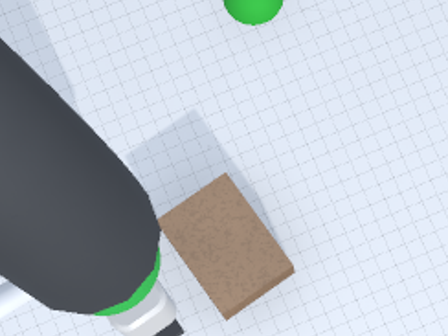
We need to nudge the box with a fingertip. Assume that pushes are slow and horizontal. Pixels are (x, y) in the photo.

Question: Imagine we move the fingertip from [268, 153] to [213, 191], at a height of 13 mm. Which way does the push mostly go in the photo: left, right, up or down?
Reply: left

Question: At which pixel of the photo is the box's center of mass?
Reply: [226, 246]

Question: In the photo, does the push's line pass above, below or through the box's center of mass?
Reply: Above it

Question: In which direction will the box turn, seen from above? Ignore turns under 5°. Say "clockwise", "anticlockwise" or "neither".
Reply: anticlockwise
